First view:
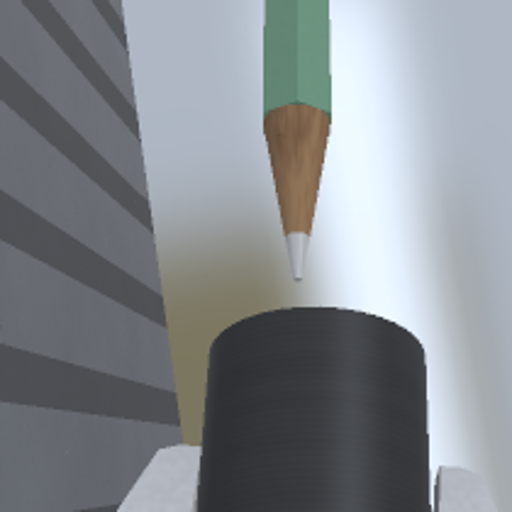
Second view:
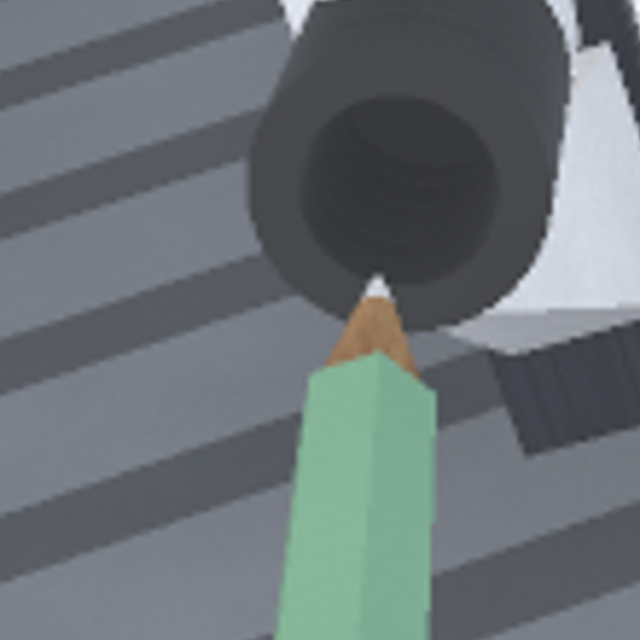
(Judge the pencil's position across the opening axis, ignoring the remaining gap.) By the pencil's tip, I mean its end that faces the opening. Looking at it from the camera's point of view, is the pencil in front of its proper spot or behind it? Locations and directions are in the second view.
behind
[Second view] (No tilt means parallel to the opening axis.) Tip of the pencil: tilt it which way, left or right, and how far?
5° to the right
